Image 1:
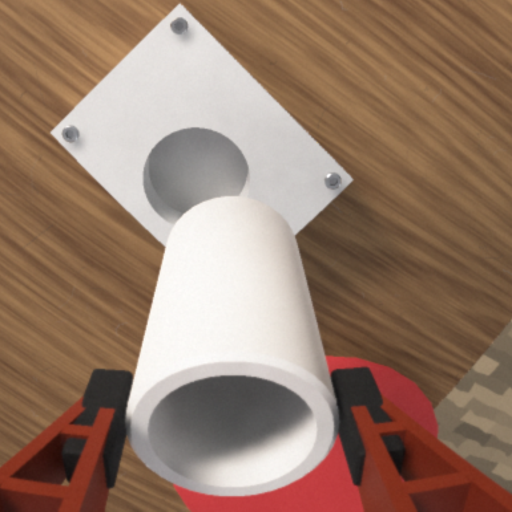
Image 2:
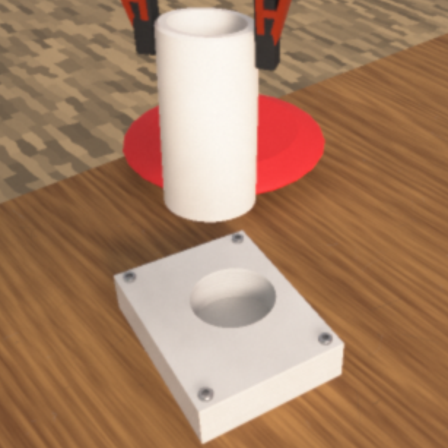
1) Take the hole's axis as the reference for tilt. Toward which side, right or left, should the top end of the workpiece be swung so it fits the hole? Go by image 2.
left
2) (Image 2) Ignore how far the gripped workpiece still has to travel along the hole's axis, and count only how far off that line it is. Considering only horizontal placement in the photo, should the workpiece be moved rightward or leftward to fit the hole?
It should be moved rightward.
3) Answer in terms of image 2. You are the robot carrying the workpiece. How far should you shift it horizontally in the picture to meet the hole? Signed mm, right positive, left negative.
+7.2 mm
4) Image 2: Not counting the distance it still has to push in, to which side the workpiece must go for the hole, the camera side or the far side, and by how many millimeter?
To the camera side, 14.9 mm.
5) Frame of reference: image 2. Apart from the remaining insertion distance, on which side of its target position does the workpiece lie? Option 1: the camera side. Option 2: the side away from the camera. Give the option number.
2
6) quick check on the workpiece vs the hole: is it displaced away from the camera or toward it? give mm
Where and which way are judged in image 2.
away from the camera, 14.9 mm
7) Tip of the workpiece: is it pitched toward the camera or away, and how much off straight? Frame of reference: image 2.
Toward, 4°
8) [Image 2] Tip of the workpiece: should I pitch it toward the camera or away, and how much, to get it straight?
Away, 4°
